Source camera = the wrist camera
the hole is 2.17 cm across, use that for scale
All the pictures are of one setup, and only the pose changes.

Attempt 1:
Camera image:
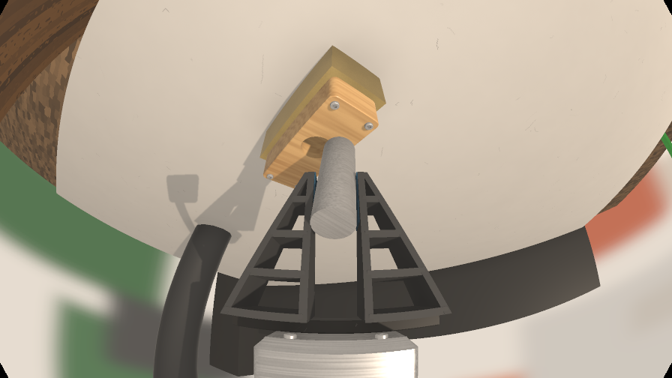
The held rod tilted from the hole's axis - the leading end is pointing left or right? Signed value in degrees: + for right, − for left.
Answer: 4

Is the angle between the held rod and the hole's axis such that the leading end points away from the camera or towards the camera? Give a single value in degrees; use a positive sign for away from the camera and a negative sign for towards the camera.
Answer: 18

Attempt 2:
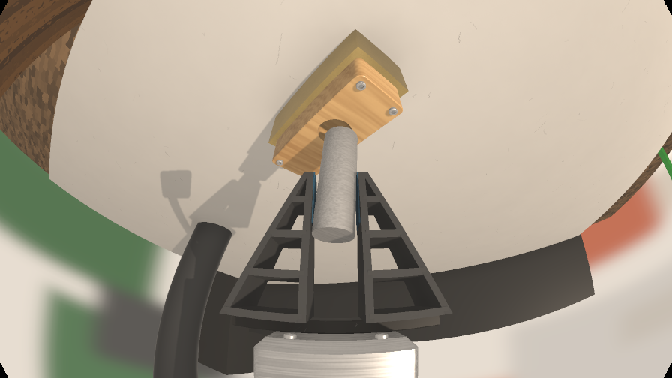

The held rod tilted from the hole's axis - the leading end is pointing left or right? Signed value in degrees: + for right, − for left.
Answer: 3

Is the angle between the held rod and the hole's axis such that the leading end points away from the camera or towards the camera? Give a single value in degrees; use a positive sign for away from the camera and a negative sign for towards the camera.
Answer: 0

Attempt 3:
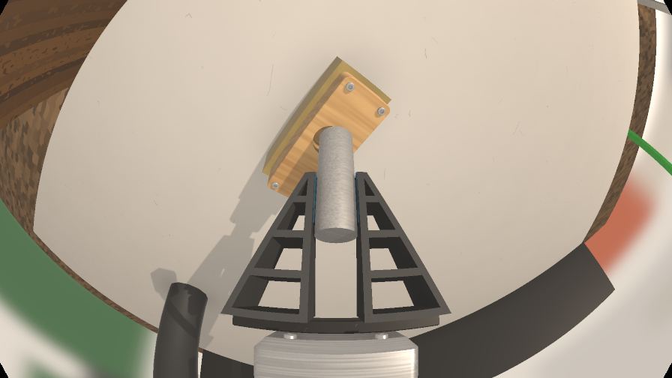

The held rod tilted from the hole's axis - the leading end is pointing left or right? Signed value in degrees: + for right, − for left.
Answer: 9

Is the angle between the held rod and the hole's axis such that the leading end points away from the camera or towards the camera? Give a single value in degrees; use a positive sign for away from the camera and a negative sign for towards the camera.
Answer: -19
